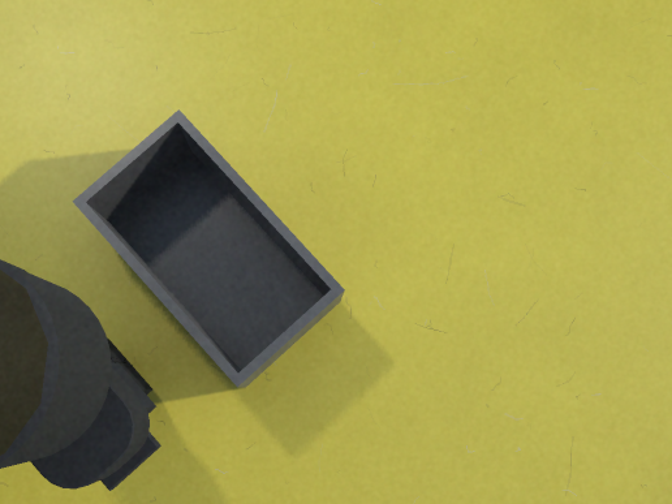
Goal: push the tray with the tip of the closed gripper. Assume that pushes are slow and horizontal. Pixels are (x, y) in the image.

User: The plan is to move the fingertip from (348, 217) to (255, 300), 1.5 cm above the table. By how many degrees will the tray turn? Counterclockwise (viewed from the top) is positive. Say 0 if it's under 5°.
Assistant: -23
